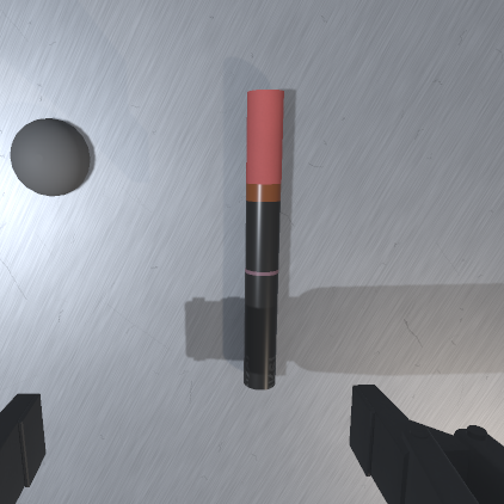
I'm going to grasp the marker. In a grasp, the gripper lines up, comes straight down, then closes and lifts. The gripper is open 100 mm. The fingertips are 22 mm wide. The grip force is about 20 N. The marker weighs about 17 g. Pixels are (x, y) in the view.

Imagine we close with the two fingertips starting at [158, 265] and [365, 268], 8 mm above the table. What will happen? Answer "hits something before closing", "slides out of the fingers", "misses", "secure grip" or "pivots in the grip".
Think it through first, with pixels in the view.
Way in: clear.
The fingers overlap it by 8 mm from their tips.
Width at the pads: 16 mm
Once gripped, the pads press on it head-on.
Weight: about 17 g
Center of mass: [262, 246], 10 mm horizontally from the middle of where it's gripped
The pads can hold that.
Answer: secure grip
